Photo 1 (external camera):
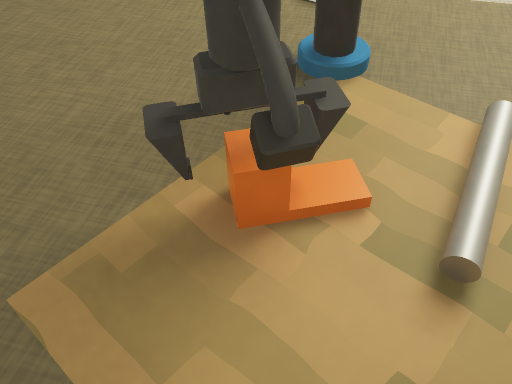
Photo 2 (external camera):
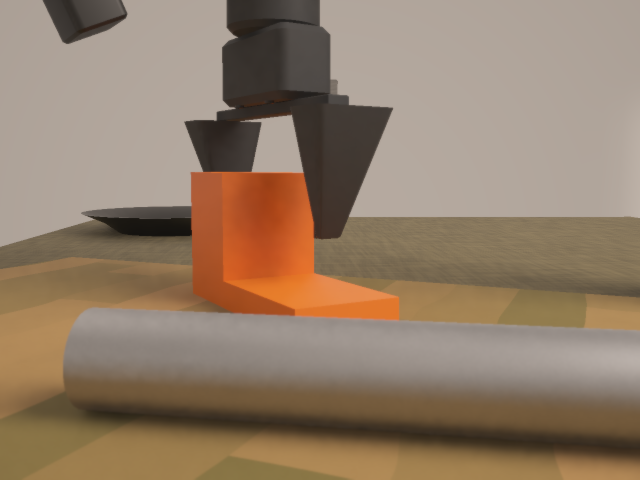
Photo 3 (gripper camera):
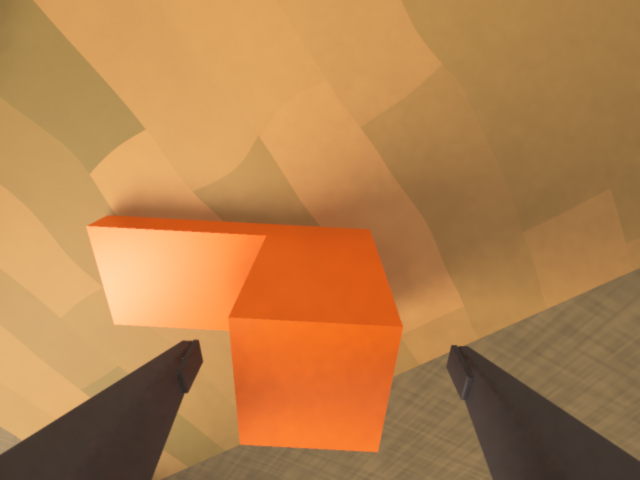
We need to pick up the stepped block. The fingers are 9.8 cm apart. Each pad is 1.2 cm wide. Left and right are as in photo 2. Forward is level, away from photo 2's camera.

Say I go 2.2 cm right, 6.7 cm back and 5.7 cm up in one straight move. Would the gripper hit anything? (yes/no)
yes
